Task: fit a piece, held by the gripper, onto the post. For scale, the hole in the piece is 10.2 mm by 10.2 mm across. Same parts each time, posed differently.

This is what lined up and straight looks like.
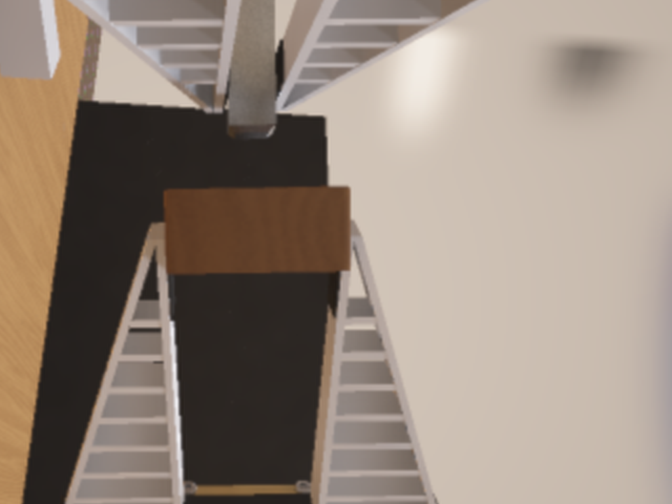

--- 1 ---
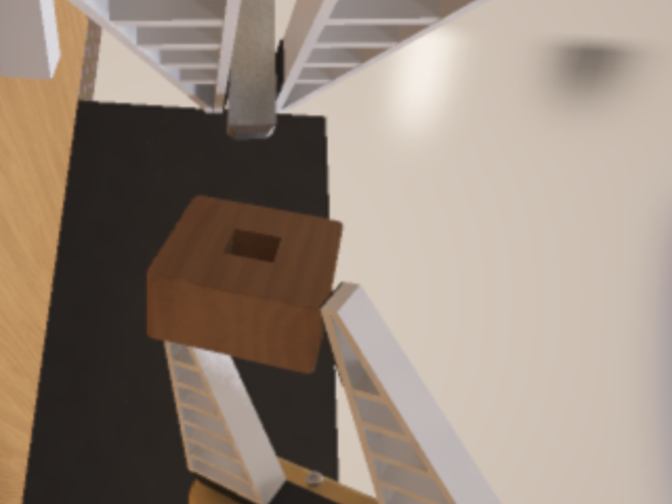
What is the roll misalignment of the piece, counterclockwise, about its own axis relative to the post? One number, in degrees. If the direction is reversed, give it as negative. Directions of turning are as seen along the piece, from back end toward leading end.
14
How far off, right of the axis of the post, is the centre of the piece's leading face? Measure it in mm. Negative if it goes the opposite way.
0
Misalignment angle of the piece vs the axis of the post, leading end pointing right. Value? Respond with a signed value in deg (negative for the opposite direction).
7
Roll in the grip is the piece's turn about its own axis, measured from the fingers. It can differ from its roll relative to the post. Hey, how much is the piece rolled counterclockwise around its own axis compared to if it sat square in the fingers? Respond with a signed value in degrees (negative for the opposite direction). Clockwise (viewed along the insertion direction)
-28
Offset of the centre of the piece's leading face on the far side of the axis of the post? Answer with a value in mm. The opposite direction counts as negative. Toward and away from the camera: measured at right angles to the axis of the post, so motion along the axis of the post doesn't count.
-4
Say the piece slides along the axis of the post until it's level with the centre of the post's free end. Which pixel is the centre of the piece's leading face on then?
[251, 131]

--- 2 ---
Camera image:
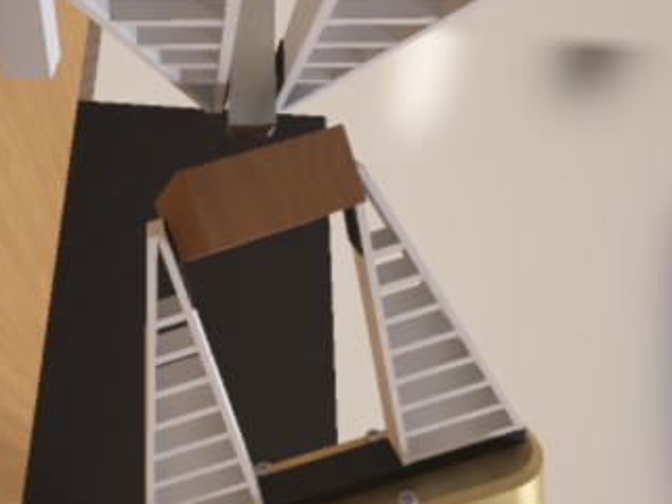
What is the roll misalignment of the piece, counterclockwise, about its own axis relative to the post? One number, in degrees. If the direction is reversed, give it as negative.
-14
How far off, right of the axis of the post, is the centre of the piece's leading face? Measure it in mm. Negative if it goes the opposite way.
-2
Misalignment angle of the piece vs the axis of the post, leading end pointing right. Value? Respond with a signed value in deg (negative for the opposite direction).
-17
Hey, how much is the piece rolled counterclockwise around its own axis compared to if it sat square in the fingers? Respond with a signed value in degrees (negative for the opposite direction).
-14
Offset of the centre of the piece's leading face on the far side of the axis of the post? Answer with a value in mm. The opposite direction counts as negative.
1
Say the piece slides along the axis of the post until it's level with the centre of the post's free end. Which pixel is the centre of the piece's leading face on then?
[239, 137]

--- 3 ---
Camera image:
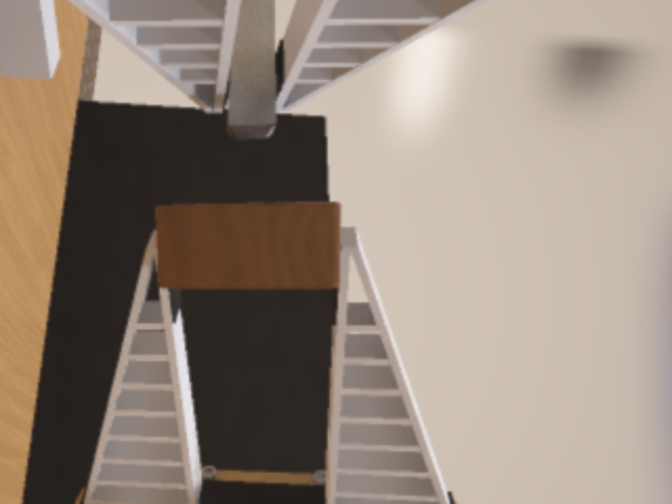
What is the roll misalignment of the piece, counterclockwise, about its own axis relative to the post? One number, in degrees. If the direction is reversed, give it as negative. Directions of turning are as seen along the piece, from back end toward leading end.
7
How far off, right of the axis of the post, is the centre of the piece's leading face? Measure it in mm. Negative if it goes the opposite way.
0
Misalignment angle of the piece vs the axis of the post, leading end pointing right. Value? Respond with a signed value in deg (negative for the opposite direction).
0
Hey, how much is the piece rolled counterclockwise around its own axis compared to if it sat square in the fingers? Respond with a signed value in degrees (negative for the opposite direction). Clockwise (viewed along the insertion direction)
0
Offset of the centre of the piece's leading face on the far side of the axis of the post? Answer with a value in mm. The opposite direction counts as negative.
0
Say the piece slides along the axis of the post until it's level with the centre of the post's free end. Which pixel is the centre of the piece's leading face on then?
[251, 136]

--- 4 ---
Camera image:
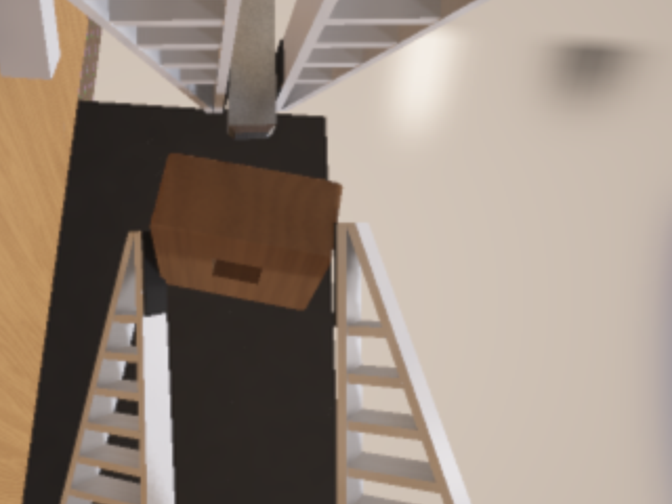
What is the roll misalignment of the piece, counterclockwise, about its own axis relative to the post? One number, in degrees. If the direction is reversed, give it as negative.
1
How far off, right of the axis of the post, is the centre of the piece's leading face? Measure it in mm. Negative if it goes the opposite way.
-1
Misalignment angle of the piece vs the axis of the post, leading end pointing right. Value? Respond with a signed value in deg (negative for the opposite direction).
11
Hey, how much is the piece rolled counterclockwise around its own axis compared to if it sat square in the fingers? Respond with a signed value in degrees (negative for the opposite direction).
-29
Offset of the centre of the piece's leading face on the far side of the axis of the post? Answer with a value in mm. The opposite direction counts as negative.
5
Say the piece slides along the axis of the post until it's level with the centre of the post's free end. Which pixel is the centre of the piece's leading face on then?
[248, 140]

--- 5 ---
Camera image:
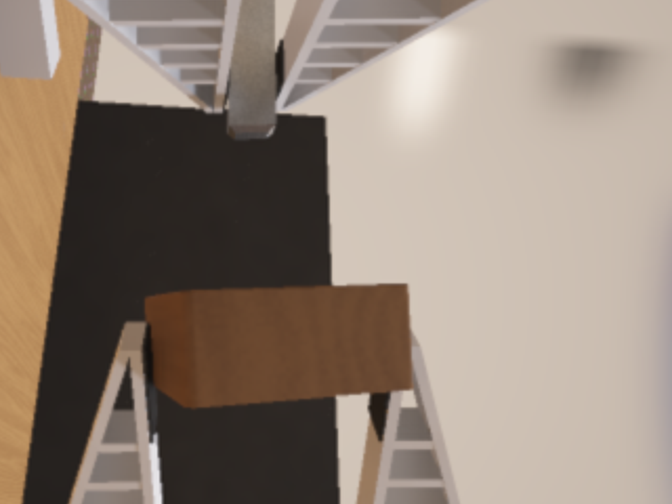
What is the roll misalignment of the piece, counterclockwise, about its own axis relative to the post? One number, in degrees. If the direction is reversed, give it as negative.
-15
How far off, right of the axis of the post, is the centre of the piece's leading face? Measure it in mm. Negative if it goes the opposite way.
2
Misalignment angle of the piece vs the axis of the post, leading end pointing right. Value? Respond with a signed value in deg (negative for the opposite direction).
-2
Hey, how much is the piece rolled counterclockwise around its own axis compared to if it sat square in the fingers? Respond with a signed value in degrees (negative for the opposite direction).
-15
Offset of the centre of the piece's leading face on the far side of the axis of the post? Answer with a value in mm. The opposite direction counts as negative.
-28
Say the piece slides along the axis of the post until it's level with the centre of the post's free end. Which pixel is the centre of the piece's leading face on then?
[259, 101]

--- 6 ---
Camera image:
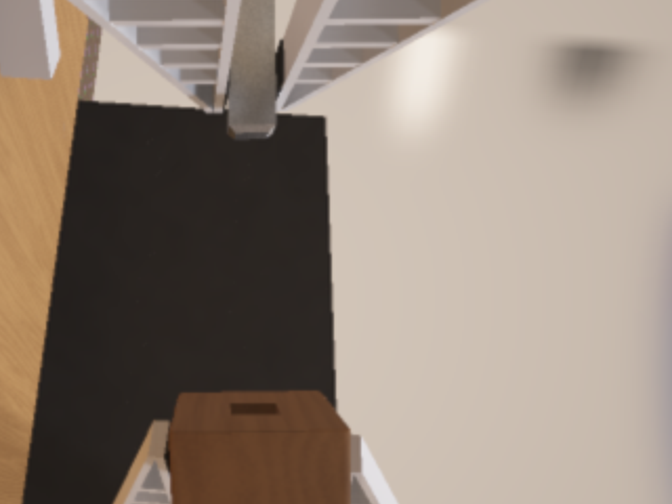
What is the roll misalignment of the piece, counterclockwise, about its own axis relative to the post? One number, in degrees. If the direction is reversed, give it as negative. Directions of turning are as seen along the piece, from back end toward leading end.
0
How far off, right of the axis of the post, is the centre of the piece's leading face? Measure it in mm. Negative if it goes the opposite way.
0
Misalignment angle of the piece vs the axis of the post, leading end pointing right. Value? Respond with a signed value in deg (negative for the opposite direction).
0
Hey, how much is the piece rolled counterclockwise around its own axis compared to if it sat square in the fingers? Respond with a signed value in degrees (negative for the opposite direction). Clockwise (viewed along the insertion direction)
-7
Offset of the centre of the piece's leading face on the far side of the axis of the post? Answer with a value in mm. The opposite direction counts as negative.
0
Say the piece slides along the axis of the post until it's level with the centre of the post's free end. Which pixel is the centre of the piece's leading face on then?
[251, 135]

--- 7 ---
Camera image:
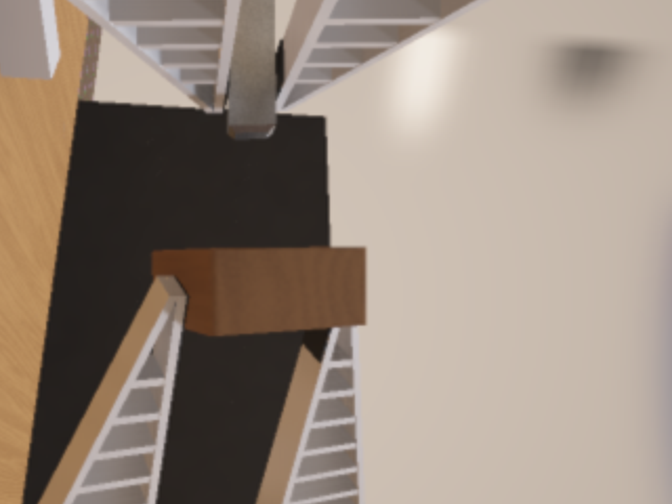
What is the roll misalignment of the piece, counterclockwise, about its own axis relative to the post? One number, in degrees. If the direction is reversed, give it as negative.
-24
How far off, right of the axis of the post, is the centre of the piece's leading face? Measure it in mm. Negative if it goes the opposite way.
0
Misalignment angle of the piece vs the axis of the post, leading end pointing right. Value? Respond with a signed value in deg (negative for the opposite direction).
0
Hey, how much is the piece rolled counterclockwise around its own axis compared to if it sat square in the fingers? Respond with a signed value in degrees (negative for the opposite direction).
0
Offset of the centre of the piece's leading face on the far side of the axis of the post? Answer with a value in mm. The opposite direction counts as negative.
0
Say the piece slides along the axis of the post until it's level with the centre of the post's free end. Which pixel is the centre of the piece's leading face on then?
[251, 136]
